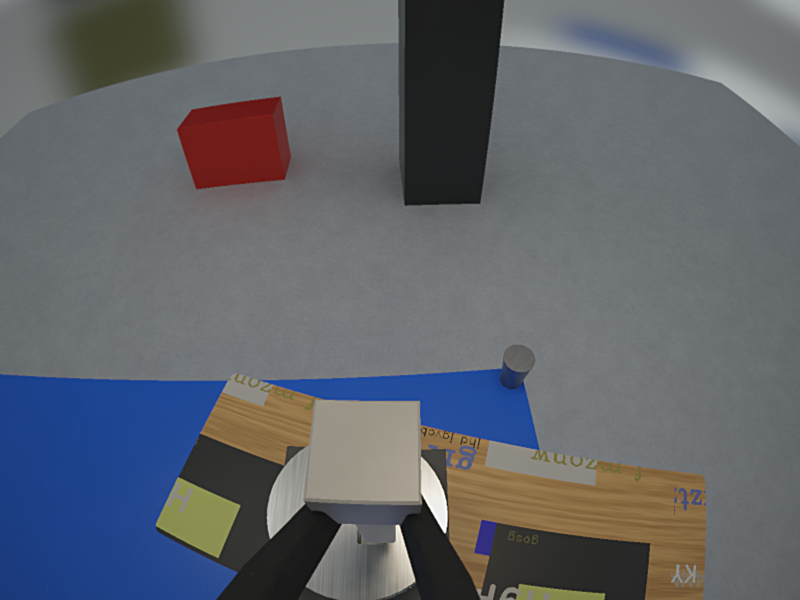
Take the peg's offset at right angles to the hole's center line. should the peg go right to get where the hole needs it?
no
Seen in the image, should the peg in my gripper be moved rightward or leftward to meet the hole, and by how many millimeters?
Leftward, 6 mm
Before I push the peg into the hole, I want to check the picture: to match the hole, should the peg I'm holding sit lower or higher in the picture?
higher
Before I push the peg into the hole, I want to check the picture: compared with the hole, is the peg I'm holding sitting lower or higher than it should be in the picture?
lower
